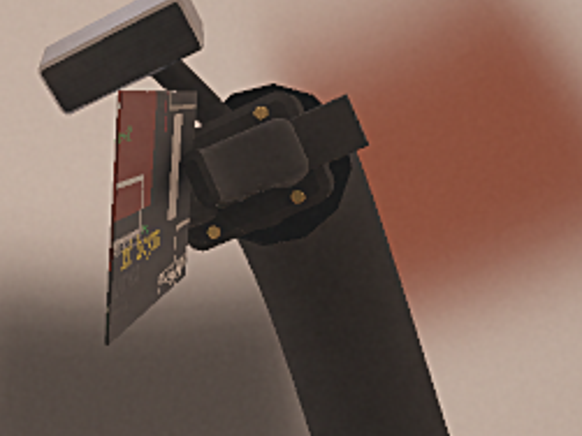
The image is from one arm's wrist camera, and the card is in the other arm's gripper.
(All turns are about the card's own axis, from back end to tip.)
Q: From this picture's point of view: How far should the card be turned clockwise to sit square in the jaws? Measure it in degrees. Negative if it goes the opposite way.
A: -28.2
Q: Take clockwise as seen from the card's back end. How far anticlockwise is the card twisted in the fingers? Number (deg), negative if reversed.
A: 28.2
